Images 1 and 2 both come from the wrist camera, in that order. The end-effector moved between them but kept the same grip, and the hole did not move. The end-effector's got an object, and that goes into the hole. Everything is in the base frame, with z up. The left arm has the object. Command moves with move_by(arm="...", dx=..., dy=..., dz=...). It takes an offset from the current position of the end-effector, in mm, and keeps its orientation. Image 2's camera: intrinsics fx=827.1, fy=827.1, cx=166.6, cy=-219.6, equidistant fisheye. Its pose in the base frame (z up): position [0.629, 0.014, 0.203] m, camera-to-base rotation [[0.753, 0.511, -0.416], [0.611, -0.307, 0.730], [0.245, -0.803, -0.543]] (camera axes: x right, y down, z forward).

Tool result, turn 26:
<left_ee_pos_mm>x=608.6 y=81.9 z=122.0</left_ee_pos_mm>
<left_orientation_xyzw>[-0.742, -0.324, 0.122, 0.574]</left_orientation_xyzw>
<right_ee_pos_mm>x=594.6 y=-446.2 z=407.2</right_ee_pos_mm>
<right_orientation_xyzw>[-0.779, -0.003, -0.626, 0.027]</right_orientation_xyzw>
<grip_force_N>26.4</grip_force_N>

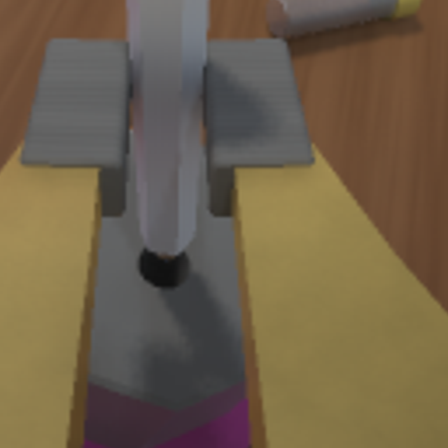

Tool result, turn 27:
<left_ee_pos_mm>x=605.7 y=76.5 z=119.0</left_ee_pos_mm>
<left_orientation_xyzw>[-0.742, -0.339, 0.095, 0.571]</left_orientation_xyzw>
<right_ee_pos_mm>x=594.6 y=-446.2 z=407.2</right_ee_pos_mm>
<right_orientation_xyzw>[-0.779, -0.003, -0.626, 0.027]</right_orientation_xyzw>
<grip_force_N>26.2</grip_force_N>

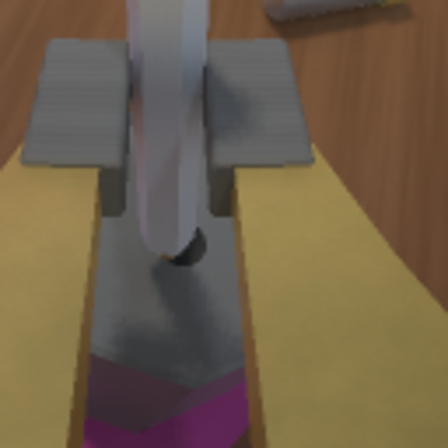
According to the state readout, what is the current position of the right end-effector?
x=594.6 y=-446.2 z=407.2
